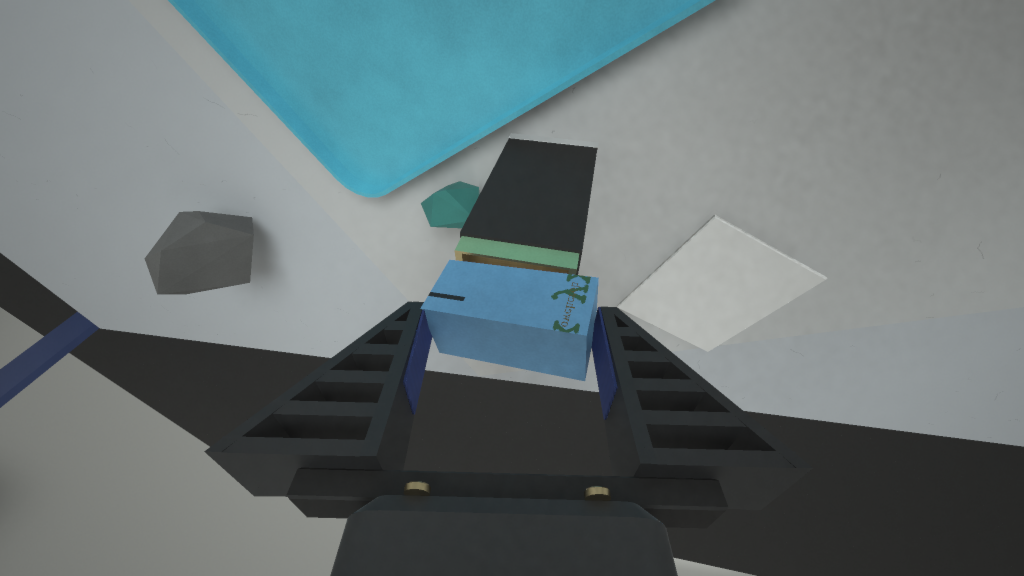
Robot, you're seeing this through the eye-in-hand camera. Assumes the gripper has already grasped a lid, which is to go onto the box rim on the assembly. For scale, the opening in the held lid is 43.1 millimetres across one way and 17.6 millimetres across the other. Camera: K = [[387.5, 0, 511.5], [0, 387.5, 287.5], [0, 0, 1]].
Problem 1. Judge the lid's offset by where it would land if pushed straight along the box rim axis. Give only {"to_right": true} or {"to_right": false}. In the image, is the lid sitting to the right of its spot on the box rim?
{"to_right": true}
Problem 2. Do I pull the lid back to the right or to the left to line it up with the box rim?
left
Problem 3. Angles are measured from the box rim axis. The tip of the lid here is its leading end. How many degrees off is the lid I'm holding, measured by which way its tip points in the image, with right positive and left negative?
4°
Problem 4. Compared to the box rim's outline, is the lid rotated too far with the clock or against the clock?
against
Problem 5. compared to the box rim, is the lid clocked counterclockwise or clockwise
counterclockwise
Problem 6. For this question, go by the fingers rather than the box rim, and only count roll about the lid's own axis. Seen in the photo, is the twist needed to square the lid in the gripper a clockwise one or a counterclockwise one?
It's a clockwise twist.
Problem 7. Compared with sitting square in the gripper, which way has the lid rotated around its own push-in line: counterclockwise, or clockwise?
It has rotated counterclockwise, by 8 degrees.
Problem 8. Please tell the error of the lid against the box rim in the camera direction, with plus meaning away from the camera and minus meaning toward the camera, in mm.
-3.5 mm
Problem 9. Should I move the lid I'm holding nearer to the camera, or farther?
I should move it farther.
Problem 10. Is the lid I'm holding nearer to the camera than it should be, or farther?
It's nearer than it should be.
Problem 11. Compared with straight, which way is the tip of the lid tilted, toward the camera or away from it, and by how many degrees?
Toward the camera, 3°
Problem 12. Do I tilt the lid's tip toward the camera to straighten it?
No.
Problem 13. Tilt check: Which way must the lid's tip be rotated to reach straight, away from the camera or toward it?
The tip must be rotated 3° away from the camera.
